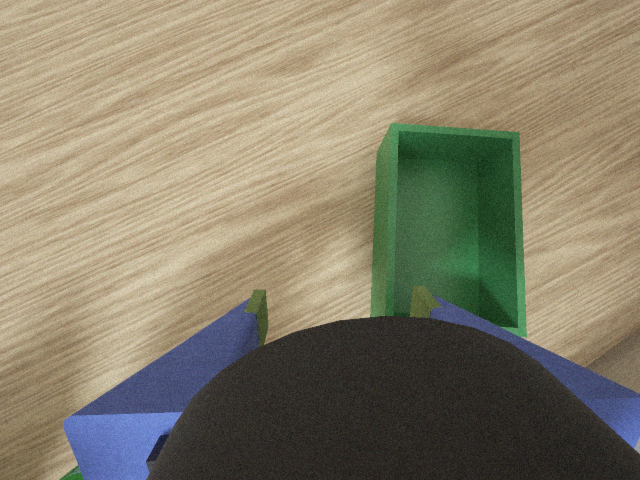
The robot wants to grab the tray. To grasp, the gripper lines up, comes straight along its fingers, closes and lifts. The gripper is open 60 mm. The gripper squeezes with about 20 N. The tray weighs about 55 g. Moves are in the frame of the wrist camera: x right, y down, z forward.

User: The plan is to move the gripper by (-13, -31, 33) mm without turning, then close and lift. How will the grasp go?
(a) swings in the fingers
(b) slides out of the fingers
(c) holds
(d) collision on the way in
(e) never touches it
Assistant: d
